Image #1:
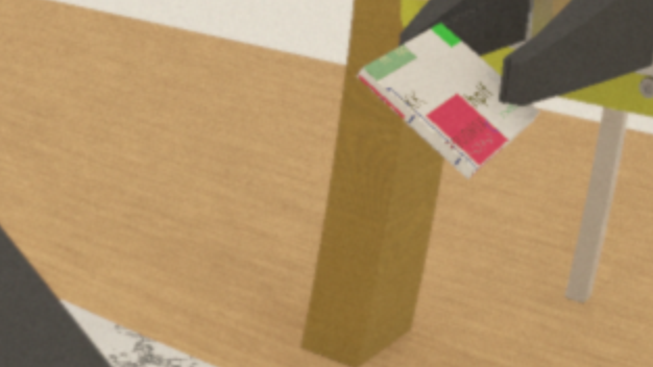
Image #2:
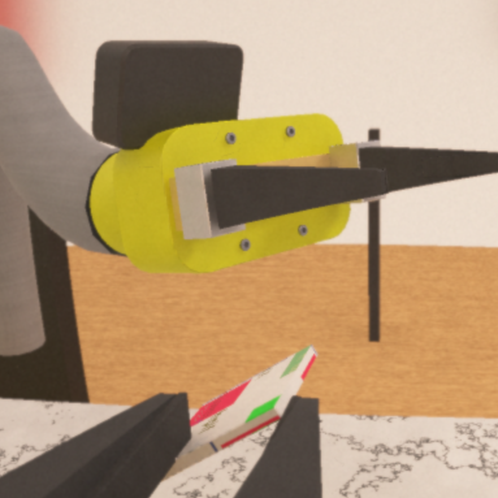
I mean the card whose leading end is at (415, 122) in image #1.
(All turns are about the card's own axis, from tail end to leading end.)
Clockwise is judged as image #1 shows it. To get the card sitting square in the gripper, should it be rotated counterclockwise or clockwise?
Counterclockwise
